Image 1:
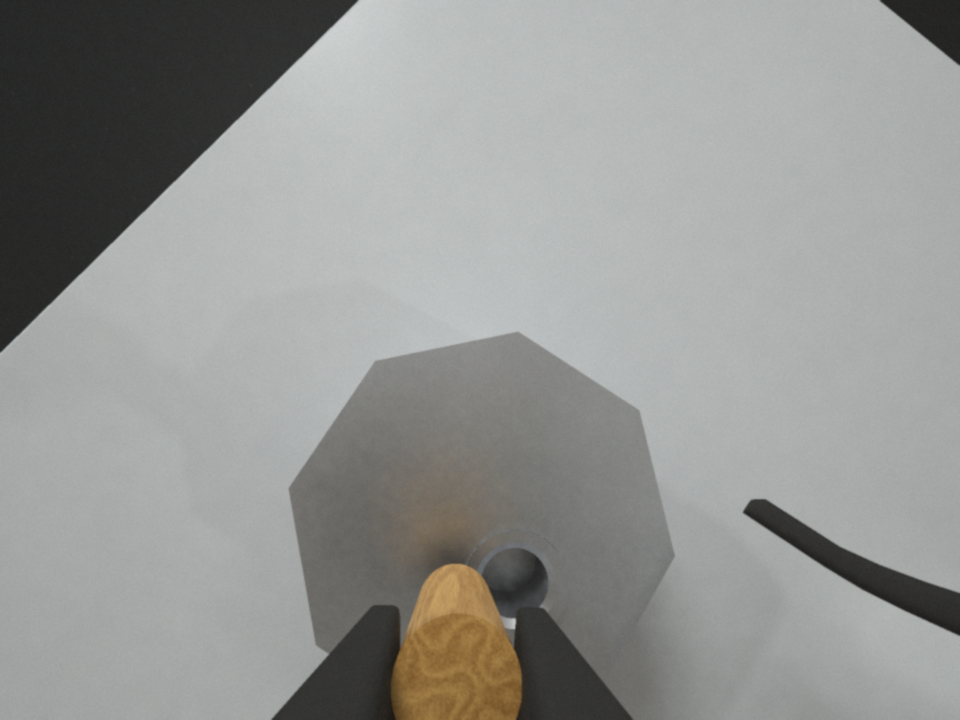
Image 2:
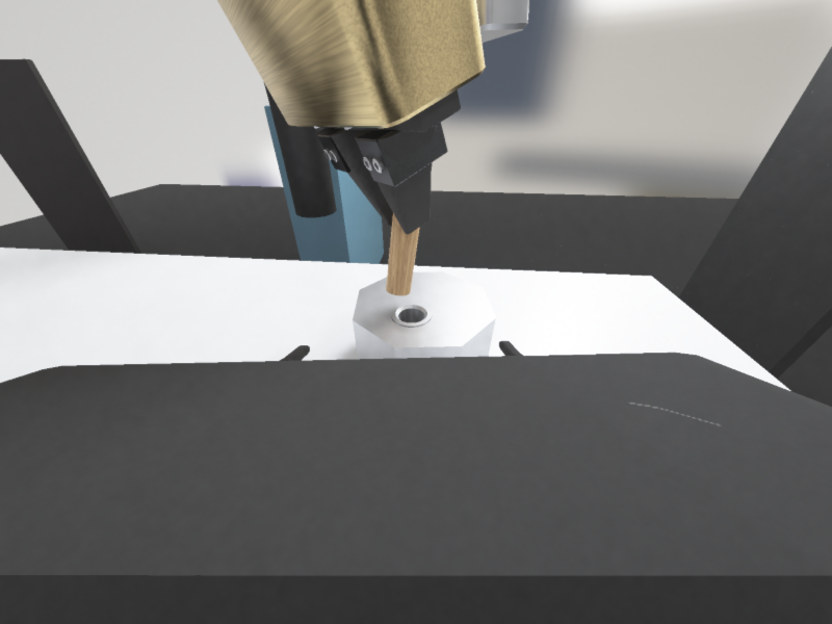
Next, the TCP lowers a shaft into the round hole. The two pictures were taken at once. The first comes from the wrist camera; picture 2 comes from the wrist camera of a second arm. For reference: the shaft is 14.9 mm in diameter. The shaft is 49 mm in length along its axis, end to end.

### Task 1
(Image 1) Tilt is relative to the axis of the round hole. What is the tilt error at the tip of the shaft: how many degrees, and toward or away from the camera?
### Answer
10° away from the camera
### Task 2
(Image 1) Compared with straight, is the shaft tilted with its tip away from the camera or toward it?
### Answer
It's tilted with its tip away from the camera.
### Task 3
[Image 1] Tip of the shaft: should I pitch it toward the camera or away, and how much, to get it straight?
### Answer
Toward, 10°
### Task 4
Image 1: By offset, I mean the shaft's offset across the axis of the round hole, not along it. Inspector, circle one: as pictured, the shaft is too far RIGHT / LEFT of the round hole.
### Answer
Left
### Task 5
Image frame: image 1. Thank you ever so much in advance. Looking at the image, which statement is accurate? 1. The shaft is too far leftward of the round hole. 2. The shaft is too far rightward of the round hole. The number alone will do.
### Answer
1
